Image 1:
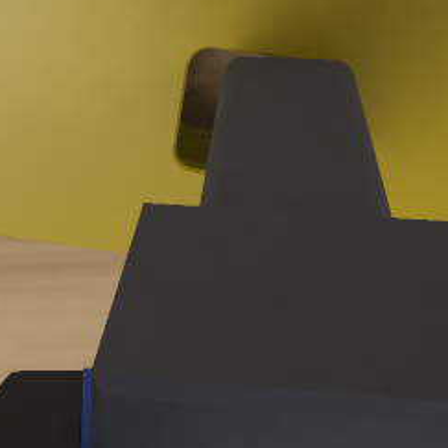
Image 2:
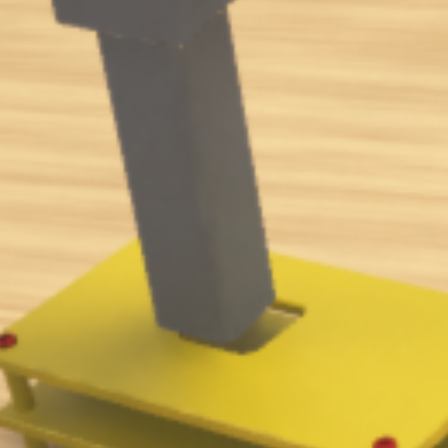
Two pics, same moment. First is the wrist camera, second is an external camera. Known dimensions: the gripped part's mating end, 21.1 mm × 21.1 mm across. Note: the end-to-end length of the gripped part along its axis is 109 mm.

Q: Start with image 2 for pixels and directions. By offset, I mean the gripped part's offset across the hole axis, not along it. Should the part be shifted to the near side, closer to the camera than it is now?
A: Yes
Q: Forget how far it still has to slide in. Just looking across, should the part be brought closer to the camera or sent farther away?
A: closer
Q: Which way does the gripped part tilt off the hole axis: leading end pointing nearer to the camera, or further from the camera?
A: further
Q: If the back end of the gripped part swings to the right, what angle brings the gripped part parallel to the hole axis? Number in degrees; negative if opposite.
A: -2
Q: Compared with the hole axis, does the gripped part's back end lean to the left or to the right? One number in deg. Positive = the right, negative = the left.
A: 2
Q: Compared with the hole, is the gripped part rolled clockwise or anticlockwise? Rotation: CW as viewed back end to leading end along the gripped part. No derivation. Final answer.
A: anticlockwise
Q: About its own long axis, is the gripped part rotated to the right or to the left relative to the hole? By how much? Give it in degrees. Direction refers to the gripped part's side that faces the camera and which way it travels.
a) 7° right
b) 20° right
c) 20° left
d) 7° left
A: a
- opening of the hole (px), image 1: (246, 116)
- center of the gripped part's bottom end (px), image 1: (286, 120)
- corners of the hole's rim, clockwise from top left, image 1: (191, 46), (322, 64), (299, 184), (172, 166)
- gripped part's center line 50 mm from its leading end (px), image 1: (290, 244)
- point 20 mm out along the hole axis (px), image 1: (255, 163)
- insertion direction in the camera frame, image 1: [0.05, -0.28, 0.96]
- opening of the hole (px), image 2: (243, 322)
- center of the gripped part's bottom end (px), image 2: (216, 309)
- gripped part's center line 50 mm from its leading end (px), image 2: (179, 114)
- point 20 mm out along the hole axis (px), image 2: (225, 243)
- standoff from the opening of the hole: 3 mm
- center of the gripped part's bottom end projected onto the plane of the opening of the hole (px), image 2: (218, 319)
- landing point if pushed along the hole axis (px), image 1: (284, 115)
